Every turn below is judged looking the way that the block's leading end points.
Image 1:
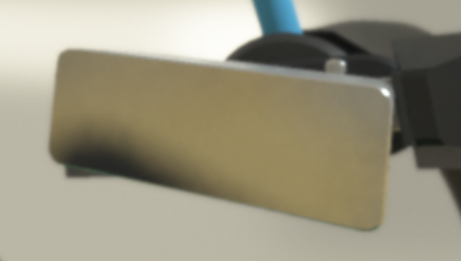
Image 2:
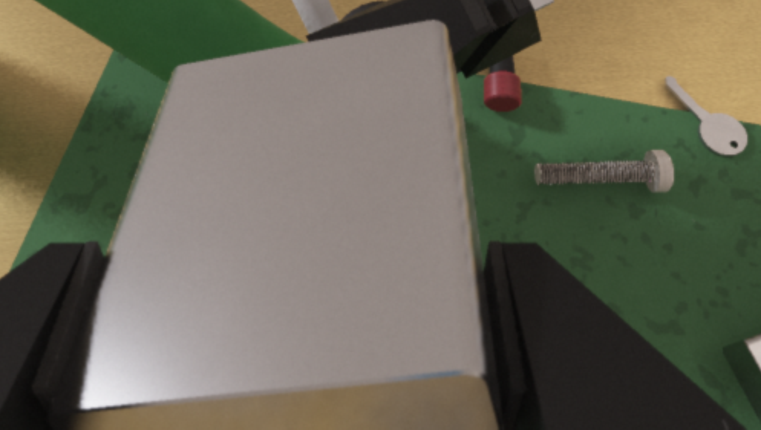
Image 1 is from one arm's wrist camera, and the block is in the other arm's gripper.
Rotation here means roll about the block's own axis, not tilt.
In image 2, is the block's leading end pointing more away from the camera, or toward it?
away
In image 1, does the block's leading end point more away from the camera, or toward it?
toward
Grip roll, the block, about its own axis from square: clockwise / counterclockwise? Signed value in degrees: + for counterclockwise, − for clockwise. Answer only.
13
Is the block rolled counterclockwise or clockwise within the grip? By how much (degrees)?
counterclockwise, 13°
